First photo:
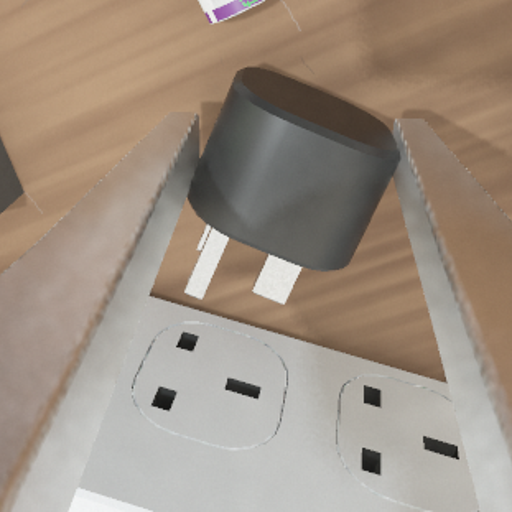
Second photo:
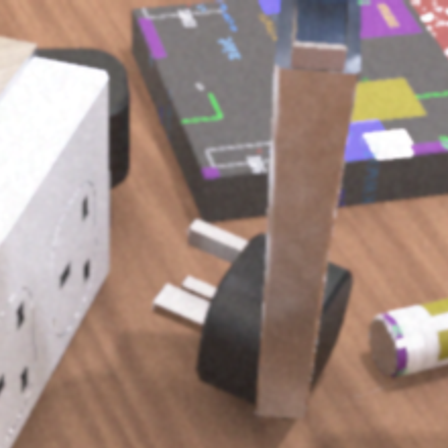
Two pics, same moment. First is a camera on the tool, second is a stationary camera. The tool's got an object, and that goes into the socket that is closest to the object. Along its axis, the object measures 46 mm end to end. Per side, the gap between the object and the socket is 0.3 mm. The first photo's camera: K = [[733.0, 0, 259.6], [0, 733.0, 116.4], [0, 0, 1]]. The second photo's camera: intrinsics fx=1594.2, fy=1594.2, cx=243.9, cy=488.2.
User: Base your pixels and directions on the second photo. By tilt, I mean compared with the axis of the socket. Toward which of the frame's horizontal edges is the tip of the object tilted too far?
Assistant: Toward the top edge
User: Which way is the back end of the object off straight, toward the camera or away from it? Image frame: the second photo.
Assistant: Toward the camera, by 3°.
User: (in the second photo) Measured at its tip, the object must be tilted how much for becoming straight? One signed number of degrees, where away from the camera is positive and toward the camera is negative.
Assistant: -3°
